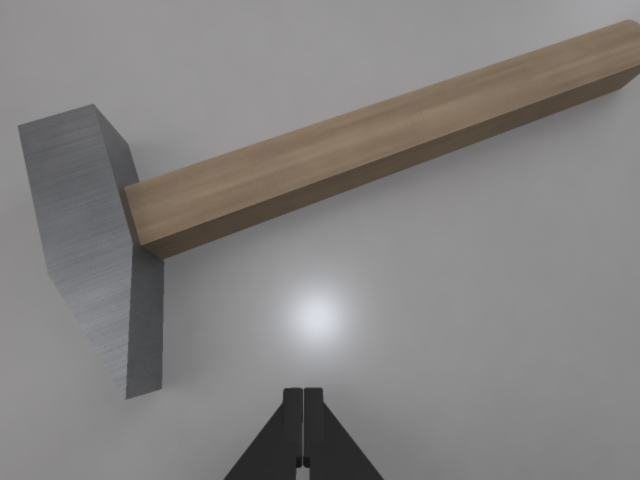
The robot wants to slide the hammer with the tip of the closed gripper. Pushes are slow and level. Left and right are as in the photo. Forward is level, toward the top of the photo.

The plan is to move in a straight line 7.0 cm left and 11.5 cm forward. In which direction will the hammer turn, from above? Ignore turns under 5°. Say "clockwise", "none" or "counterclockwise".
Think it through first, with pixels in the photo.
The push goes from (303, 393) to (146, 107).
In the photo, it goes mostly up.
The center of mass is at (150, 211).
The push's line passes right of the center of mass.
Pushing up, right of the center of mass, turns it counterclockwise.
Answer: counterclockwise

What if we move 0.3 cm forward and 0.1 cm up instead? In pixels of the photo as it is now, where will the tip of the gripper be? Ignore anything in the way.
(303, 383)

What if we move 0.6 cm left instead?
(285, 393)
